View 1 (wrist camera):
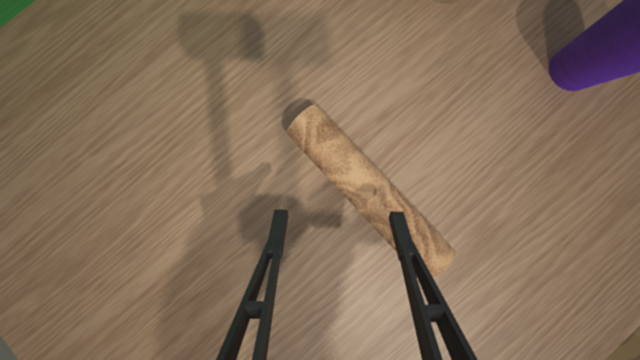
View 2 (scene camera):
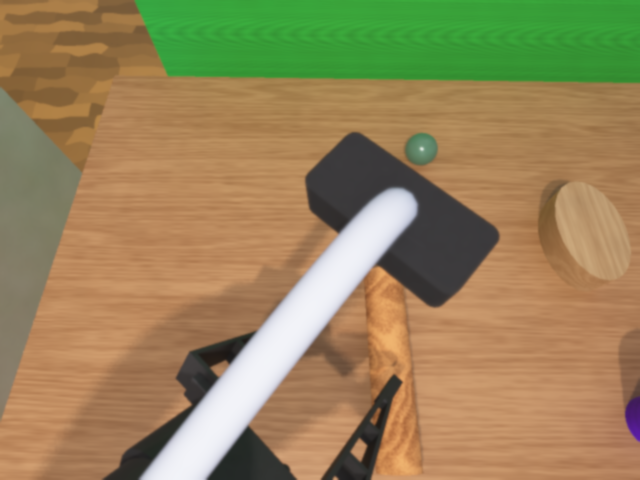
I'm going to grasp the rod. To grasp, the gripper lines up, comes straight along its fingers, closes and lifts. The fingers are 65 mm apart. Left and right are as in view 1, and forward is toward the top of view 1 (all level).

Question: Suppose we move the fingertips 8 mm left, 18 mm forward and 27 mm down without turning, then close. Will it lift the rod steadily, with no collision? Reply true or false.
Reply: false

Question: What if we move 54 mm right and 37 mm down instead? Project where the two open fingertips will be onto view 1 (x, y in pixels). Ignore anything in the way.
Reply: (362, 210) and (445, 211)

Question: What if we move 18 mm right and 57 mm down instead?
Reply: (317, 209) and (392, 210)

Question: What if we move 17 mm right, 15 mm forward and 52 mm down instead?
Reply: (315, 192) and (392, 193)

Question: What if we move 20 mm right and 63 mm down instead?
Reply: (319, 209) and (392, 210)

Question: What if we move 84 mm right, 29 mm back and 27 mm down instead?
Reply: (405, 250) and (494, 252)

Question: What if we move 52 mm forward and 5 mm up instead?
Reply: (287, 132) and (389, 133)

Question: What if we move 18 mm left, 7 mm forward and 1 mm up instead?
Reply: (260, 202) and (361, 203)

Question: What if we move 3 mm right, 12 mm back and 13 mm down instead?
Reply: (294, 229) and (388, 231)
